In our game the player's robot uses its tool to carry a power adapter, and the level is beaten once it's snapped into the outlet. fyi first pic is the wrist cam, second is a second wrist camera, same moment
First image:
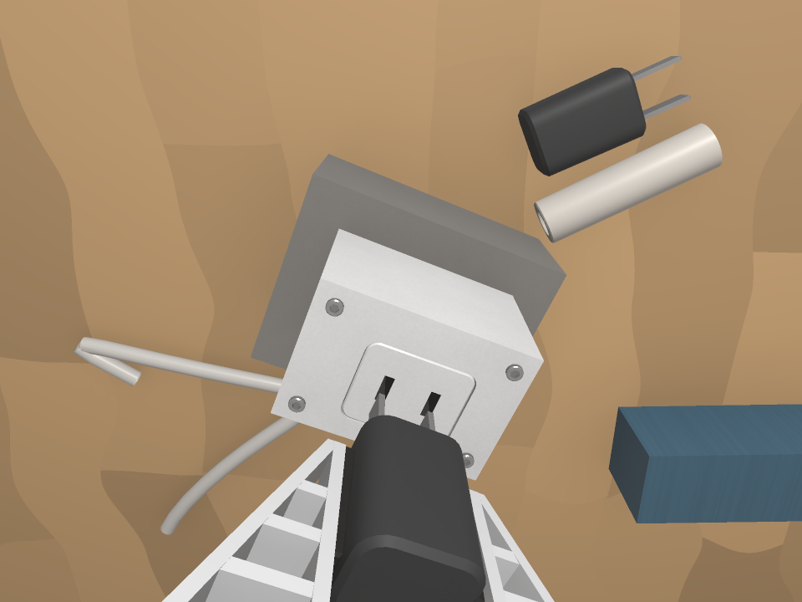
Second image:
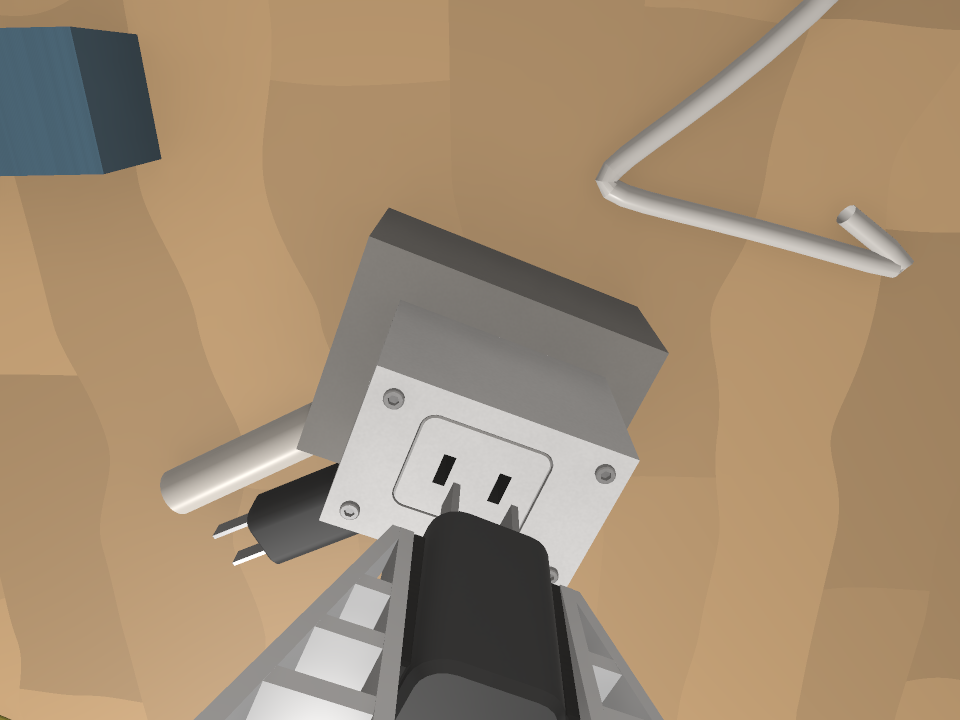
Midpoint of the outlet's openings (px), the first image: (407, 397)
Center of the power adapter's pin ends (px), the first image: (401, 412)
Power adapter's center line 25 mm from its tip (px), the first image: (403, 483)
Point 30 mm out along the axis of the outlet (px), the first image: (409, 476)
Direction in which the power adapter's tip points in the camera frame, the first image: [-0.02, -0.39, 0.92]
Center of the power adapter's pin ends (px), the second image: (479, 505)
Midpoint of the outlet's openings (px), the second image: (471, 479)
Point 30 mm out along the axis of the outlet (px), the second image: (469, 575)
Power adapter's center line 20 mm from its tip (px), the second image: (477, 572)
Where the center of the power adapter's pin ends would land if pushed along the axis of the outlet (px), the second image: (479, 483)
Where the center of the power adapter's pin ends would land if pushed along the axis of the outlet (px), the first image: (401, 394)
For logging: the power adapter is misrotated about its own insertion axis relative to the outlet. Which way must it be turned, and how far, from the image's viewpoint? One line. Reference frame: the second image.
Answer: counterclockwise 2 degrees
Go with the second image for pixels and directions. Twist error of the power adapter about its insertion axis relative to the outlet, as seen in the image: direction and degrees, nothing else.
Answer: clockwise 2°
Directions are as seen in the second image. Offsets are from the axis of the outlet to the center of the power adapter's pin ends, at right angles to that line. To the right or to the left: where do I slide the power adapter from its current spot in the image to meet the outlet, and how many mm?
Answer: To the left, 1.7 mm
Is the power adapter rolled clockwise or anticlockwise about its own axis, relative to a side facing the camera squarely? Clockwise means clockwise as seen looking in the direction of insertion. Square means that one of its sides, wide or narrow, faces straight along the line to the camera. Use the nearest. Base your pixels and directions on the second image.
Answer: Clockwise
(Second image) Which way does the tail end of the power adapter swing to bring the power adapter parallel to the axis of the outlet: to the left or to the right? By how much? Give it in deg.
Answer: 1° right
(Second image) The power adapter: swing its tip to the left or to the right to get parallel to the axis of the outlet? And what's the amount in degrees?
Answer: 1° left
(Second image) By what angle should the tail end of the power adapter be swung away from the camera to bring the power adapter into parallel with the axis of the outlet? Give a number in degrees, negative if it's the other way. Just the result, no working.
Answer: 0
